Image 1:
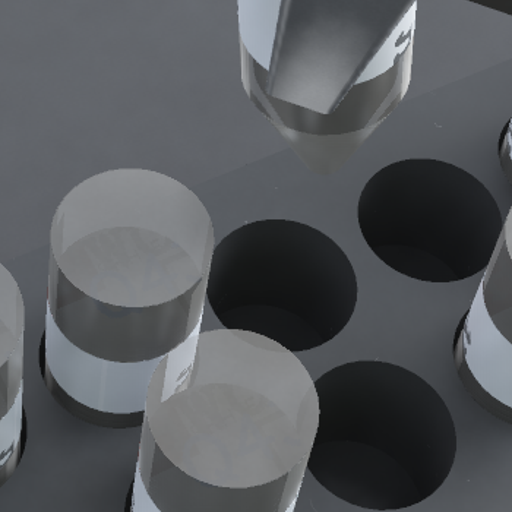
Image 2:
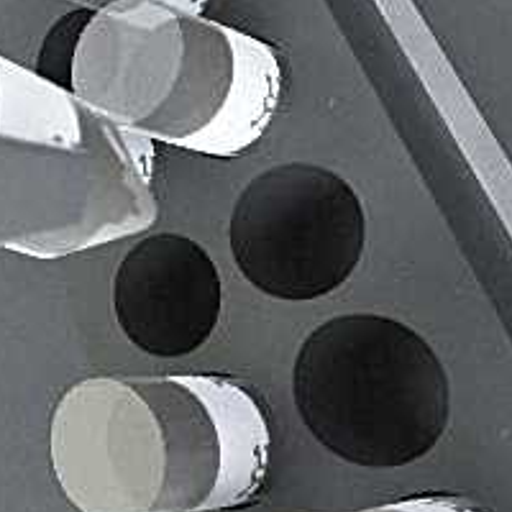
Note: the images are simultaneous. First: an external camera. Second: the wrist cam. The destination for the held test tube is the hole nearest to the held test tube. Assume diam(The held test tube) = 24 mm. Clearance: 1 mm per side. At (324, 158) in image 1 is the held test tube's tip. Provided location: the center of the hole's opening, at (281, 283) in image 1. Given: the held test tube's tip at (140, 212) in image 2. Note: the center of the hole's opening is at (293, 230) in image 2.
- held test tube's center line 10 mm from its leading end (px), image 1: (324, 117)
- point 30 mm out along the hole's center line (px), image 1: (305, 182)
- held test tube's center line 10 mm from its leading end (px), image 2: (103, 197)
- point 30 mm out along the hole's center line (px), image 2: (202, 214)
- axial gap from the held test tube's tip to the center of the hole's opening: 41.9 mm
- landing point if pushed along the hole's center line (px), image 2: (274, 235)
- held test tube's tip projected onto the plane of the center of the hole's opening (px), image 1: (288, 303)
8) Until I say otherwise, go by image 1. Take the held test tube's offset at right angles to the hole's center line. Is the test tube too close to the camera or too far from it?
Too close
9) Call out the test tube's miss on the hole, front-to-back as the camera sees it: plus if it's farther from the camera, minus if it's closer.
-3.3 mm
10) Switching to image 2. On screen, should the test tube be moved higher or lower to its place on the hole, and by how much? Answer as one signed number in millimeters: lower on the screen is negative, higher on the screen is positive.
+1.5 mm
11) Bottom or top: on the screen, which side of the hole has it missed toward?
bottom
